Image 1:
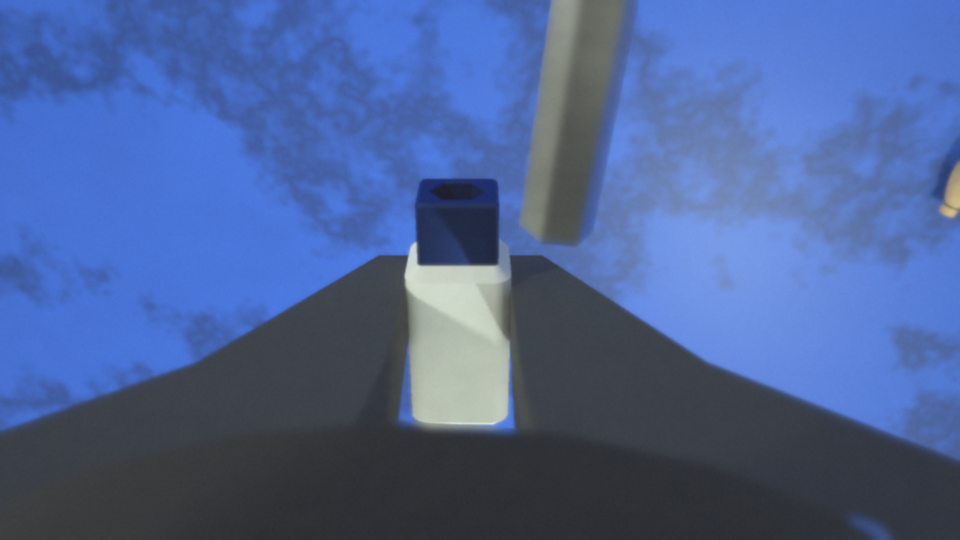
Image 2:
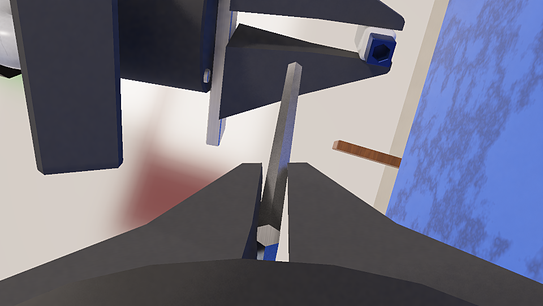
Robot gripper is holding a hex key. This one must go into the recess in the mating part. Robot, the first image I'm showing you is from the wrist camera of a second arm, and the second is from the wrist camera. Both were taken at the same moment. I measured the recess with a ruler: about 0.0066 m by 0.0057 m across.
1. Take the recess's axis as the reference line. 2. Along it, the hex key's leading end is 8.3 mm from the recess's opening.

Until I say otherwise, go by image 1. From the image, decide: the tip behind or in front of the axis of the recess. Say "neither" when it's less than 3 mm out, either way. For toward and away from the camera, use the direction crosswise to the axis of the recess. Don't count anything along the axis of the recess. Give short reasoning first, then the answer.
Image 1: tip at [555, 231], recess at [457, 190]
Image 2: tip at [294, 68], recess at [381, 53]
Let g be the gap along the axis, d the offset away from image 1's camera, and s the offset to the right in image 1
s ≈ 9.2 mm
In image 1 it looks -3.3 mm out along the axis: 0.93 g + 0.36 d - 0.02 s = -3.3
In image 2 it looks -28.3 mm across the axis (right is positive): 0.74 d - 0.68 s = -28.3
Solving: g = 8.2 mm, d = -29.8 mm
=> In front
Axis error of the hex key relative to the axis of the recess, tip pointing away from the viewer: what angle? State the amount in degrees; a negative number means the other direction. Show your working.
If it were straight, the hex key would be seen about 66° from end-on
It's seen about 65° from end-on
Its back end leans 66 - 65 = 1° toward the viewer, so its tip points away from the viewer
=> 1
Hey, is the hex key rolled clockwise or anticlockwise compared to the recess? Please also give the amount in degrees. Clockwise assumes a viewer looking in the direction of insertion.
Anticlockwise, 1 degree
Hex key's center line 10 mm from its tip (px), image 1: [577, 104]
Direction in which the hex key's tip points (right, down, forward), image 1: [-0.10, 0.87, 0.48]
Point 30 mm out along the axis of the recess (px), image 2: [396, 83]
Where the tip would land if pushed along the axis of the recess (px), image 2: [295, 61]
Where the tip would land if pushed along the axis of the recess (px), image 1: [550, 324]
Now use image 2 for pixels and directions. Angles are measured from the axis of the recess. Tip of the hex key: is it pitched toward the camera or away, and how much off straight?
Toward, 5°
